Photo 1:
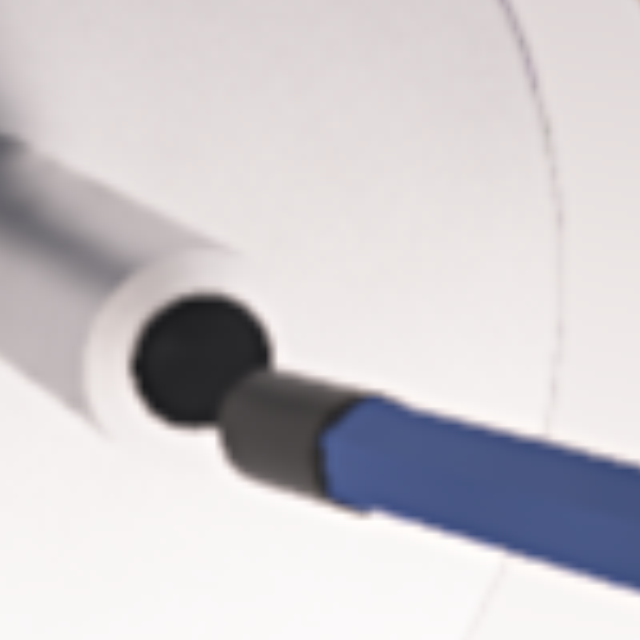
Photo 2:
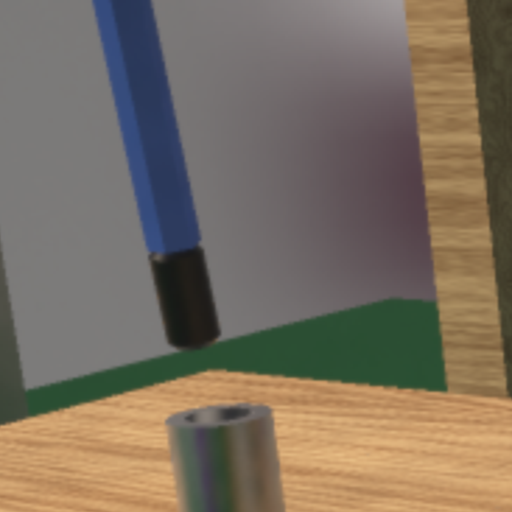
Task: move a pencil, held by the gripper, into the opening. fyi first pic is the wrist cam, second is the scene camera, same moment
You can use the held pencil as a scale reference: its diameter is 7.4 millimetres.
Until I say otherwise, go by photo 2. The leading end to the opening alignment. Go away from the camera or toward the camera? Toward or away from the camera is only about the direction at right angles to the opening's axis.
Toward
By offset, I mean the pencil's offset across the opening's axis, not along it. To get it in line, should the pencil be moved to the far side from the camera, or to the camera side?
To the camera side, 1.3 mm.
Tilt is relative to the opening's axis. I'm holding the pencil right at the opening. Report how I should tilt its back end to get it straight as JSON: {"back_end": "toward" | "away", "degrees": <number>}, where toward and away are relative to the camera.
{"back_end": "away", "degrees": 7}
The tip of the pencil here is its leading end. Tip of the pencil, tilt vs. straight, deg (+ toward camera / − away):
-7°
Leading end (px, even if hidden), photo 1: [267, 425]
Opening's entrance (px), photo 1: [202, 362]
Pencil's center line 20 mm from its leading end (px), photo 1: [426, 470]
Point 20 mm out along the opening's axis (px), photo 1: [310, 428]
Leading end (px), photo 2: [195, 344]
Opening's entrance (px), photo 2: [218, 415]
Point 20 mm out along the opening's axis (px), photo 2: [198, 273]
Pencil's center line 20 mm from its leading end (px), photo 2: [165, 205]
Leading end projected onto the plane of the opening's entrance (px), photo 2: [205, 414]
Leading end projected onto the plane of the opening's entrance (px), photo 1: [215, 392]
